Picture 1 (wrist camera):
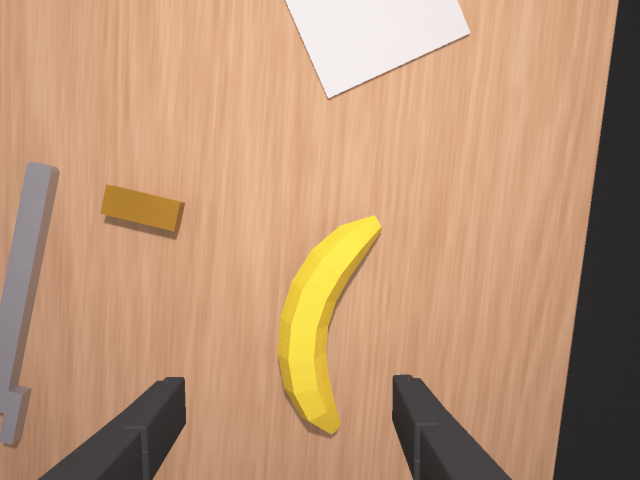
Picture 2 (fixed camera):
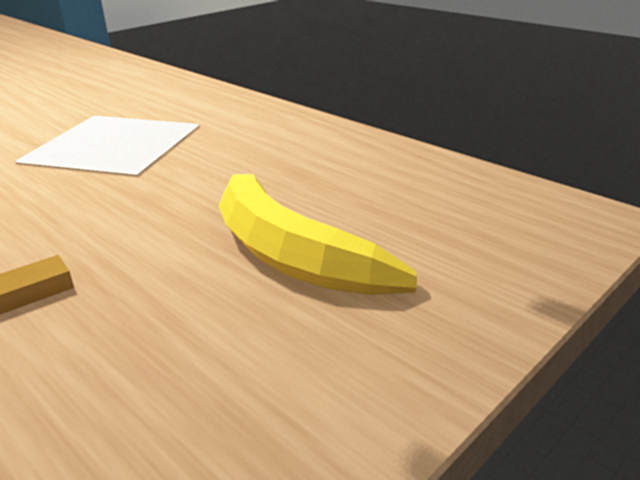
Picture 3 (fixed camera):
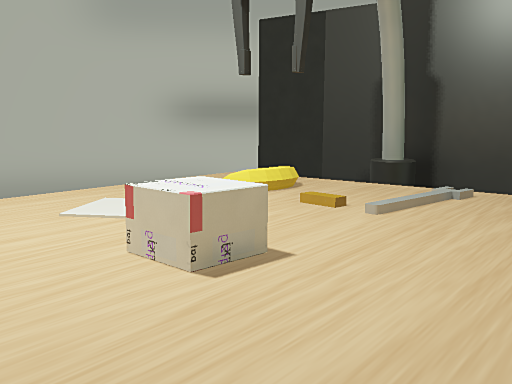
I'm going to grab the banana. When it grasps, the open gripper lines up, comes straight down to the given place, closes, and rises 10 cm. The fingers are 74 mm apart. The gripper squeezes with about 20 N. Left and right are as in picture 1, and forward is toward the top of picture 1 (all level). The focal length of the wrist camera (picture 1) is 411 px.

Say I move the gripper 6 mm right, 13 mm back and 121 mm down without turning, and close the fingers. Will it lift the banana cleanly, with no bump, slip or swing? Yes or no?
No

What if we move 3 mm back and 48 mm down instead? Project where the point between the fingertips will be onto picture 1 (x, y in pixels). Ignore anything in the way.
[295, 357]

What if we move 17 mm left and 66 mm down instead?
[263, 339]

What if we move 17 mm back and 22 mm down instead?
[292, 413]

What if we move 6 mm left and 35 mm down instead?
[279, 362]

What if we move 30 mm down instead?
[293, 366]

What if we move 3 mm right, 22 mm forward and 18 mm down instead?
[298, 324]

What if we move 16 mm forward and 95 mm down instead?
[299, 296]

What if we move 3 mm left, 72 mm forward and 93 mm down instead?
[294, 200]
